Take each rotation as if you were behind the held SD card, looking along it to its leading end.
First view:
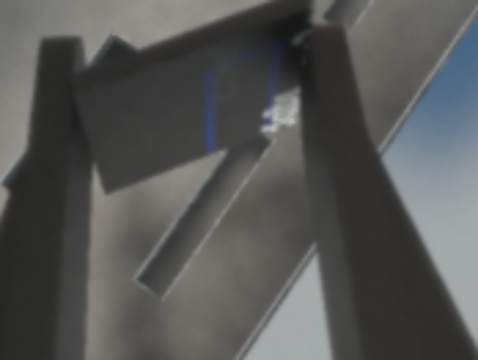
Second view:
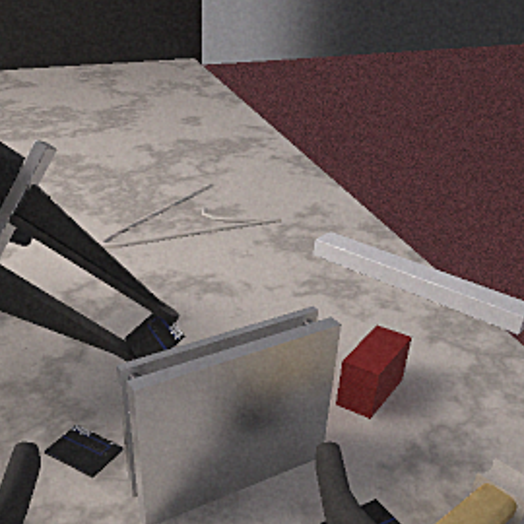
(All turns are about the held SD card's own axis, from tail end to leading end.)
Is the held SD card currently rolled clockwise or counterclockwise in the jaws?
counterclockwise
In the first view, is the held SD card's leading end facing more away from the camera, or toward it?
away
